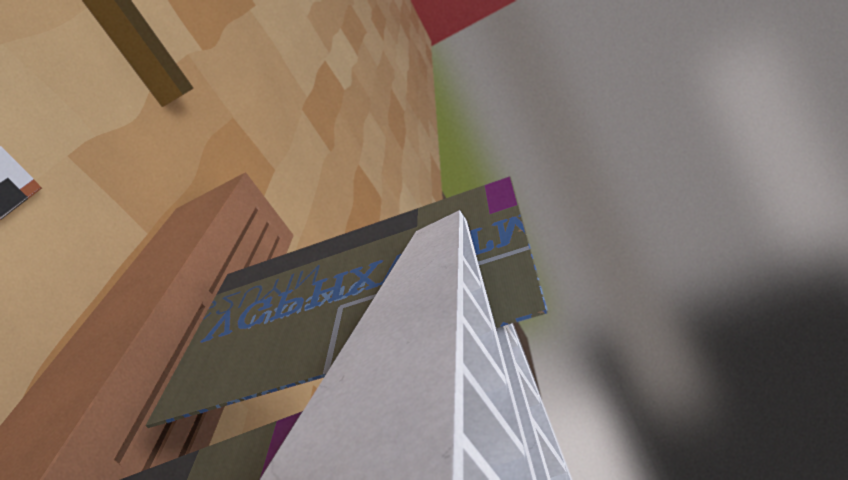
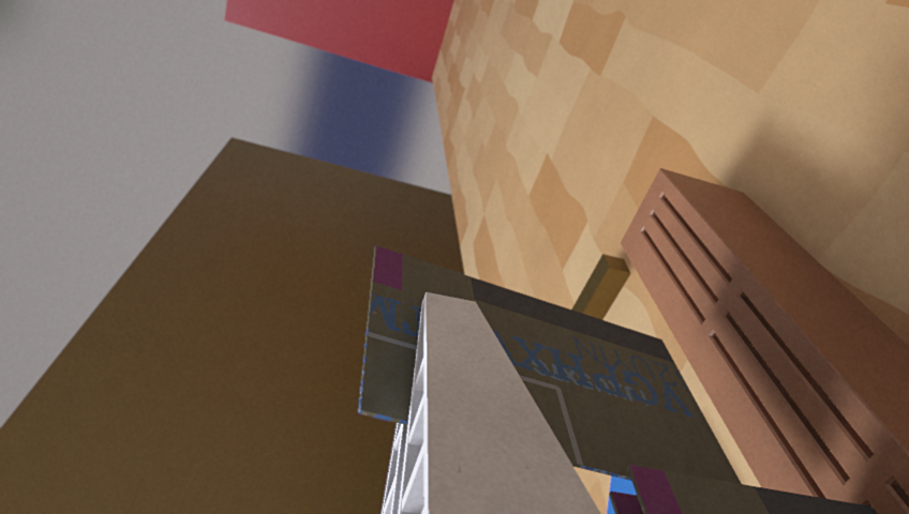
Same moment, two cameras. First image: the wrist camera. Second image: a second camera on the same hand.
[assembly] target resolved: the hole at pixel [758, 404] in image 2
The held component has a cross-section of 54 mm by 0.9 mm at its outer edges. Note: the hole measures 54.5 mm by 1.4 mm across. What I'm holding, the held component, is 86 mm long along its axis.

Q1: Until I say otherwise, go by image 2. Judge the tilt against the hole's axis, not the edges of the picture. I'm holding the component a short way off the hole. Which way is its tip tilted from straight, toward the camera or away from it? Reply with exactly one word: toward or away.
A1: away

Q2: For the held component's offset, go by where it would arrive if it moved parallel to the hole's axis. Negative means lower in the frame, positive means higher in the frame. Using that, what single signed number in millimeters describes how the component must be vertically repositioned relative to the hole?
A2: +4.6 mm

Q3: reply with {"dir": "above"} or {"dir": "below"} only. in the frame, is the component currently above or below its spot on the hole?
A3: {"dir": "below"}

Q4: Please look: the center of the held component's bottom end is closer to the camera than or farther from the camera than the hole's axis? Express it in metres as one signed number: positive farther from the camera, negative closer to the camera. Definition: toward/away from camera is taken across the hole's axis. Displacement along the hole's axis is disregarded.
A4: 0.0035

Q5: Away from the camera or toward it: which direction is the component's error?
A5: Away from the camera.

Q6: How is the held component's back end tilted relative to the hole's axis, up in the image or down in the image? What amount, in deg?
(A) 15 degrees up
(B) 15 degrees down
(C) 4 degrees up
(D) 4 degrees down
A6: C

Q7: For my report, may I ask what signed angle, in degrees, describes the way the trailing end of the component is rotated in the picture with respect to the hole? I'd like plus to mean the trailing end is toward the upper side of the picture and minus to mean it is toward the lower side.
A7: +4°
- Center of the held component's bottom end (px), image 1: (193, 338)
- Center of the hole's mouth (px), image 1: (169, 370)
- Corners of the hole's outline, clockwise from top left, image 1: (202, 304), (205, 307), (123, 459), (118, 455)
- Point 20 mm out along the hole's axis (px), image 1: (229, 344)
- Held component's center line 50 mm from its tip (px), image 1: (375, 280)
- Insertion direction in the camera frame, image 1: [-0.88, 0.39, 0.26]
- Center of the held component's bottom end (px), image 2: (700, 412)
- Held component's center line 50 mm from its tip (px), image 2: (521, 359)
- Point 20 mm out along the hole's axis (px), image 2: (688, 390)
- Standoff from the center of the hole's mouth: 0.0132 m
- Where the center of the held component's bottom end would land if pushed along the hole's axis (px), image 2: (746, 421)
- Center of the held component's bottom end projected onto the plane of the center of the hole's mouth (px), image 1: (153, 356)
